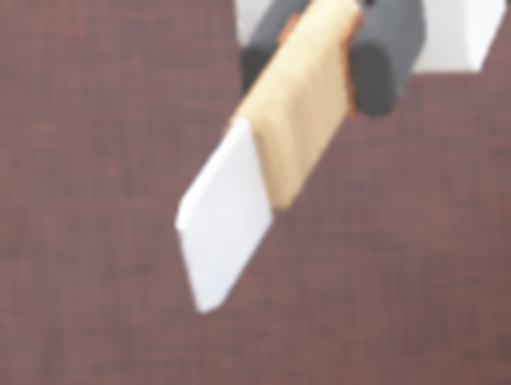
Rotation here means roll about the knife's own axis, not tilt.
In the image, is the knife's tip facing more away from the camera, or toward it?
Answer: toward

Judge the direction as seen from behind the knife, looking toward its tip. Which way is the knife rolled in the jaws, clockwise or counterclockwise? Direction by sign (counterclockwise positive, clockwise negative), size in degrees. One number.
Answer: -5.3
